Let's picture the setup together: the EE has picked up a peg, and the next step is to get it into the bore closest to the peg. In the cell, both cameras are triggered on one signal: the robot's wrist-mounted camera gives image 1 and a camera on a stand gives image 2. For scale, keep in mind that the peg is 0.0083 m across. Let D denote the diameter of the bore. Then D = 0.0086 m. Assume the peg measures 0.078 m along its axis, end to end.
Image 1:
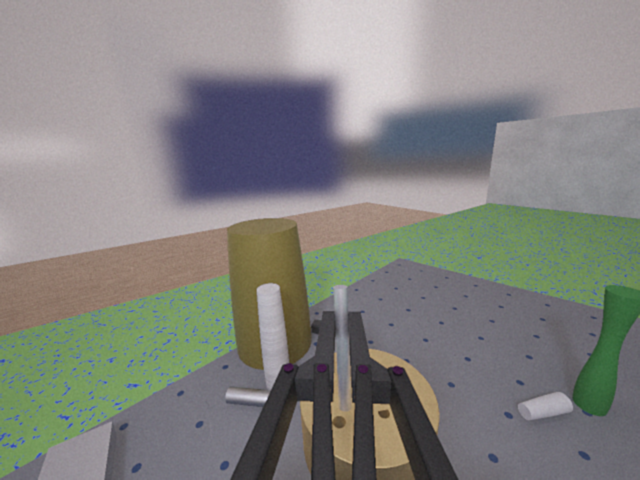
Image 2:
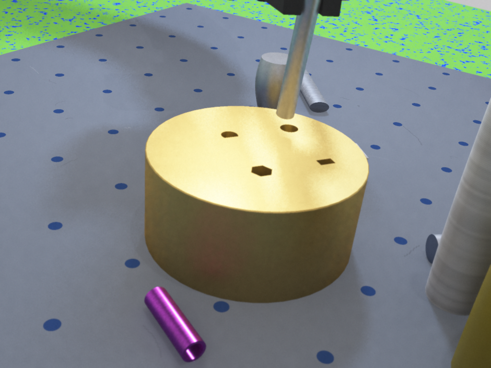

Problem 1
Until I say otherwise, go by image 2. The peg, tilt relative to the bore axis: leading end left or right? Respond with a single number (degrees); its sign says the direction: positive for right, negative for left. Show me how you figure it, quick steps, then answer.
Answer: Leading end at (285, 114)
50 mm back along its center line: (308, 8)
If it were straight, that would be at (300, 0)
The difference has a component of 9.1 px right
At about 2.51 px/mm, that's 9.1 / 2.51 = 3.6 mm
Its top leans asin(3.6 / 50) = 4° that way, so its leading end points left
Answer: -4

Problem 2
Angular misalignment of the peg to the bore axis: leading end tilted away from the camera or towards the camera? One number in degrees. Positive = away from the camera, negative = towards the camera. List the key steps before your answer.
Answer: If it were straight, the peg would be seen about 67° from end-on
It's seen about 57° from end-on
Its top leans 67 - 57 = 10° towards the camera, so its leading end points away from the camera
Answer: 10

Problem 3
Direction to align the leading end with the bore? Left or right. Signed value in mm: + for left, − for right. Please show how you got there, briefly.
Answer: Leading end at (285, 114), bore at (289, 128)
Gap along the axis ≈ 8.7 mm
Pushed straight in, it lands at (282, 131)
Its miss has a component of 5.9 px left
Scale that way ≈ 2.18 px/mm
Offset = 5.9 / 2.18 = 2.7 mm
Answer: -2.7

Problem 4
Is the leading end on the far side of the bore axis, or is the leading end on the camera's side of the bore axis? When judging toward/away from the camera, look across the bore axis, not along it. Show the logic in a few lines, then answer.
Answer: Image 2: leading end at (285, 114), bore at (289, 128)
Image 1: leading end at (345, 406), bore at (339, 421)
Let g be the gap along the axis, d the offset away from image 2's camera, and s the offset to the right in image 2
s ≈ -2.7 mm
In image 2 it looks 6.0 mm out along the axis: 0.91 g + 0.42 d = 6.0
In image 1 it looks 8.1 mm out along the axis: 0.62 g - 0.74 d + 0.25 s = 8.1
Solving: g = 8.7 mm, d = -4.6 mm
Answer: Camera's side

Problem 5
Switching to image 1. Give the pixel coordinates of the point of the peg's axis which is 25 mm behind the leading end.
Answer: (343, 370)

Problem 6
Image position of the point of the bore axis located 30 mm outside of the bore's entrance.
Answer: (338, 384)

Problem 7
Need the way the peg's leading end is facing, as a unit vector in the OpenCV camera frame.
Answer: [0.05, 0.99, 0.12]

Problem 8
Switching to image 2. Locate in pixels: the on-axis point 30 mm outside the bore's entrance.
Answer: (298, 66)

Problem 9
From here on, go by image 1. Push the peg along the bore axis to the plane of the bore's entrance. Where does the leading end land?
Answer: (345, 417)

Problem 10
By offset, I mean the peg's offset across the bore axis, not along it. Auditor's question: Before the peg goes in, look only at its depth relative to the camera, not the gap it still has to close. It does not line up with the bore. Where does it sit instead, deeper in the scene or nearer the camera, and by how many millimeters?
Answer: Deeper in the scene, 3.5 mm

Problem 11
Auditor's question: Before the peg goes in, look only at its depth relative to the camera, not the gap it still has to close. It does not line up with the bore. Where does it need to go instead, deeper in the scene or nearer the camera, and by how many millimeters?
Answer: Nearer the camera, 3.5 mm
